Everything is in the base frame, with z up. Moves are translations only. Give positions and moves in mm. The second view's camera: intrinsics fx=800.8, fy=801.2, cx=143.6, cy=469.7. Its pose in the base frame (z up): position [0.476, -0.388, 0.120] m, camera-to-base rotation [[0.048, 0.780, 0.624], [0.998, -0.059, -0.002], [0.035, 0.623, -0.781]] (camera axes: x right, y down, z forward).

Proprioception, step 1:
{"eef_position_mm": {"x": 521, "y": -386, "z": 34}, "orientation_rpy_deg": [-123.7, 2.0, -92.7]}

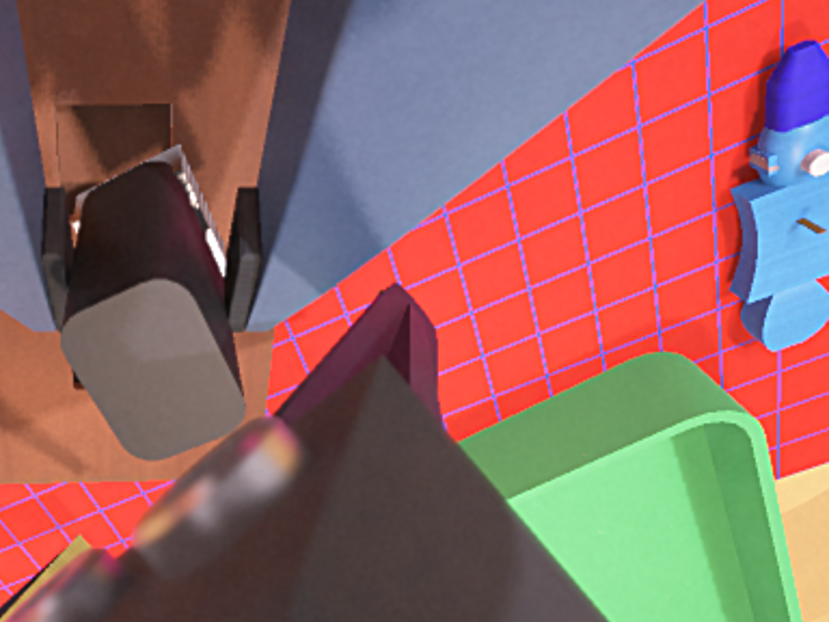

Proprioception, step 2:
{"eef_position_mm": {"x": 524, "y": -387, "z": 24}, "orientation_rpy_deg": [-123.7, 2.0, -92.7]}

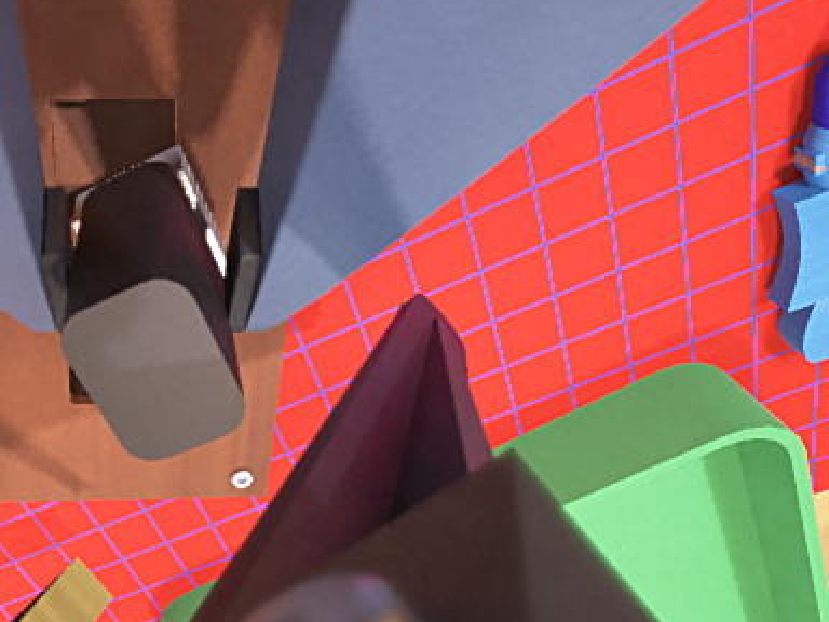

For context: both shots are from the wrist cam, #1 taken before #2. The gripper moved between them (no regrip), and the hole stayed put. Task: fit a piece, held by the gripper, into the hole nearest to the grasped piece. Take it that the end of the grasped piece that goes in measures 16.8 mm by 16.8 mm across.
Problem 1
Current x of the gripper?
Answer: 524 mm
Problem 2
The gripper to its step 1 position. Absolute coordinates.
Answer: {"x": 521, "y": -386, "z": 34}
